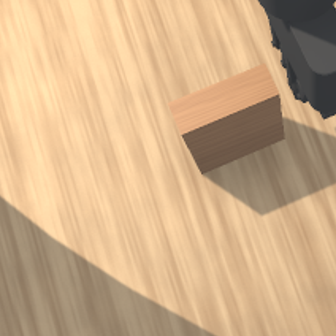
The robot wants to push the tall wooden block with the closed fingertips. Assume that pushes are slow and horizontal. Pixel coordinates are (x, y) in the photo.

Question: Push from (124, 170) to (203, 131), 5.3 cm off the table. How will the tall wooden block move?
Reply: It slides along with almost no turn.
